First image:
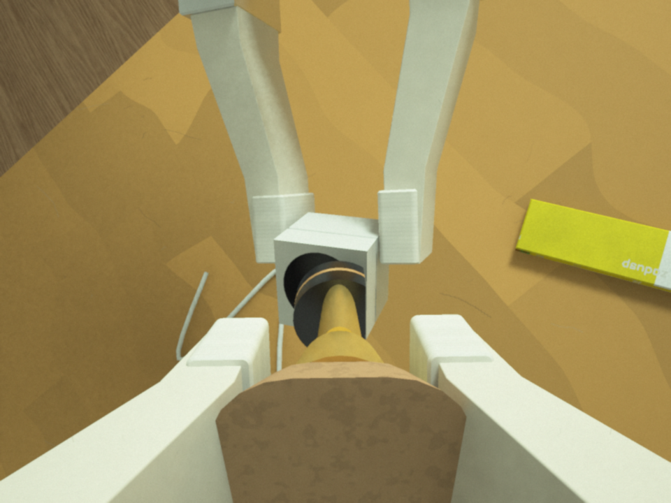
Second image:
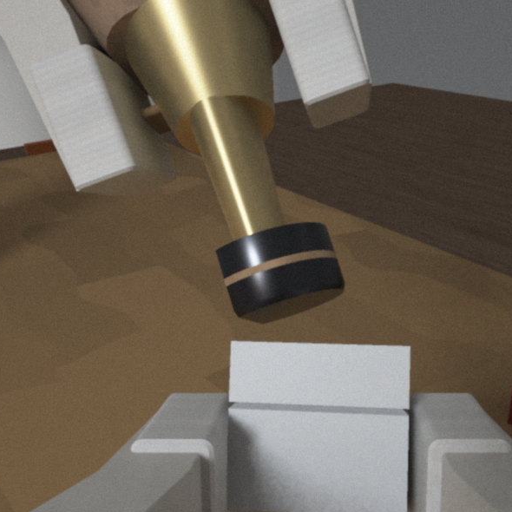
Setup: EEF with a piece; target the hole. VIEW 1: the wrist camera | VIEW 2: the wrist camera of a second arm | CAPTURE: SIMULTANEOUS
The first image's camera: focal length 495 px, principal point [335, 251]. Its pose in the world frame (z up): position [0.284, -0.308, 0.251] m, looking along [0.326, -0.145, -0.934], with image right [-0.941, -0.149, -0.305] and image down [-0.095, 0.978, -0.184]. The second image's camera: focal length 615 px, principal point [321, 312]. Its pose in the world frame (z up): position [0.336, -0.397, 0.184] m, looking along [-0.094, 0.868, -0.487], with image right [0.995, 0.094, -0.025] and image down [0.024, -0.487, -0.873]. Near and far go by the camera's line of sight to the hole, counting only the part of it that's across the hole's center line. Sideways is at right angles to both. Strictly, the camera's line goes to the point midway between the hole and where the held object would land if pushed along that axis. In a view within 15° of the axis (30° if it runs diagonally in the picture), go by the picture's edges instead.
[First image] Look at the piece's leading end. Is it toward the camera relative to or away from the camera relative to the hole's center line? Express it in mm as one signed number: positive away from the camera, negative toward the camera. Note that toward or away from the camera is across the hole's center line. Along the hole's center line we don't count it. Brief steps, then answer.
The first image: tip at [338, 297], hole at [320, 289]
The second image: tip at [284, 309], hole at [328, 344]
Let g be the gap along the axis, d the offset away from the first image's camera, and s the offset to the right in the first image
s ≈ 4.8 mm
In the first image it looks -1.5 mm out along the axis: 0.57 g + 0.82 d - 0.03 s = -1.5
In the second image it looks 5.2 mm out along the axis: 1.0 g = 5.2
Solving: g = 5.2 mm, d = -5.3 mm
Answer: -5.3
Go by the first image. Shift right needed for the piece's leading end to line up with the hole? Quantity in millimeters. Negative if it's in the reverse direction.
-4.8
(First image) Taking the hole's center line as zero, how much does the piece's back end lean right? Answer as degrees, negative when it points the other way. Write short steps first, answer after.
Tip at [338, 297]
50 mm back along its center line: [341, 461]
If it were straight, that would be at [231, 443]
The difference has a component of 96.6 px right
At about 6.62 px/mm, that's 96.6 / 6.62 = 14.6 mm
Its back end leans asin(14.6 / 50) = 17° that way, so its tip points left
Answer: 17
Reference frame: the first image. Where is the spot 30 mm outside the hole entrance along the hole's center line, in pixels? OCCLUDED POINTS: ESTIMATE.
[266, 354]
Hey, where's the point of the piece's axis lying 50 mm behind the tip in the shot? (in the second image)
[194, 25]
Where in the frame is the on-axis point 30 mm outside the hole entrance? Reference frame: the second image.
[334, 156]
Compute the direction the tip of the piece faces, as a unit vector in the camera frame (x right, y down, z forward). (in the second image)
[0.31, 0.95, -0.11]
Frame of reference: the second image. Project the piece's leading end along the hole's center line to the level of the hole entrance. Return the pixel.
[283, 342]
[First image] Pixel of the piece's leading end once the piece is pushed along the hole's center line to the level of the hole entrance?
[345, 288]
